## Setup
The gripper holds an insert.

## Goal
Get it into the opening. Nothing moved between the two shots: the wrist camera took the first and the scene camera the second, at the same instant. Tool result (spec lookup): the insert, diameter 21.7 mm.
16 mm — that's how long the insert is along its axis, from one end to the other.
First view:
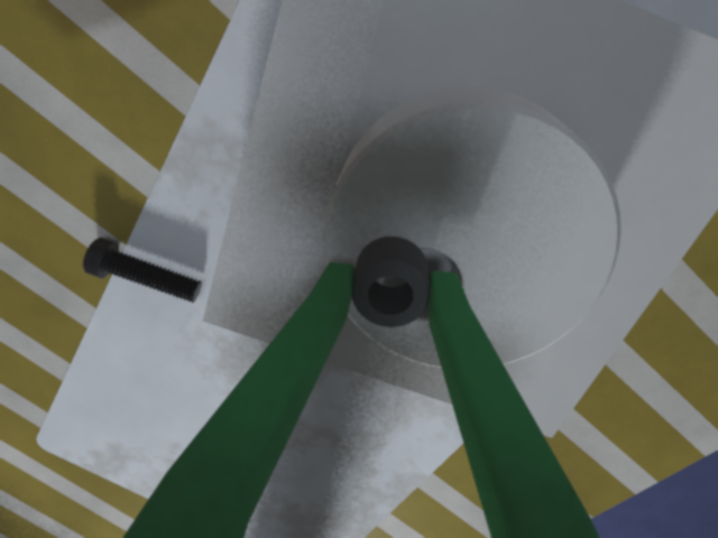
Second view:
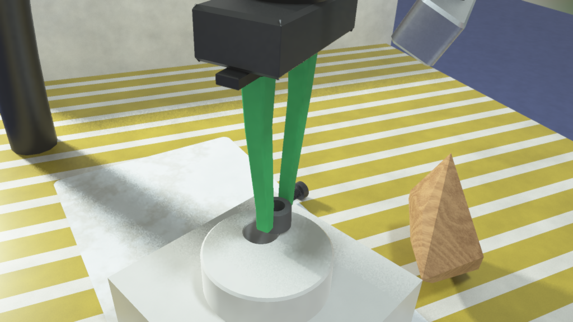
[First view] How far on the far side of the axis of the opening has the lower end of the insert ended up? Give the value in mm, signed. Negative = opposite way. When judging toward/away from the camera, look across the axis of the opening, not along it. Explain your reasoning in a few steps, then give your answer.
The first view: leading end at [391, 268], opening at [422, 285]
The second view: leading end at [275, 223], opening at [261, 231]
Let g be the gap along the axis, d the offset away from the first view's camera, and s the offset to the right in the first view
s ≈ -9.6 mm
In the first view it looks -5.6 mm out along the axis: 0.48 g + 0.88 d + 0.05 s = -5.6
In the second view it looks 5.2 mm out along the axis: 0.76 g + 0.27 d - 0.59 s = 5.2
Solving: g = 1.8 mm, d = -6.8 mm
Answer: -6.8
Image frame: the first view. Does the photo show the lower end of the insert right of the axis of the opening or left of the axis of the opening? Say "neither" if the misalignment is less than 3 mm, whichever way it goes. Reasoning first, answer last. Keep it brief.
Leading end at [391, 268], opening at [422, 285]
Gap along the axis ≈ 1.9 mm
Pushed straight in, it lands at [391, 266]
Its miss has a component of 31.1 px left
Scale that way ≈ 3.25 px/mm
Offset = 31.1 / 3.25 = 9.6 mm
Answer: Left
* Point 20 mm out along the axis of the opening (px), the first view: [424, 320]
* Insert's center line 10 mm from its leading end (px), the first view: [391, 285]
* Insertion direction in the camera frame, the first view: [0.08, -0.45, 0.89]
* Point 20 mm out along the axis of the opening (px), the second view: [261, 208]
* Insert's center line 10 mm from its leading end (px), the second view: [275, 212]
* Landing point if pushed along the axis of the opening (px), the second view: [275, 225]
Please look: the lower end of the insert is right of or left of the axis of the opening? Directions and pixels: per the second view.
Right
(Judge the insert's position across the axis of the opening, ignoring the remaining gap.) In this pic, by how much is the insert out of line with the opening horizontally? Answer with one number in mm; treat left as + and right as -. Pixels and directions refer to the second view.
-10.1 mm
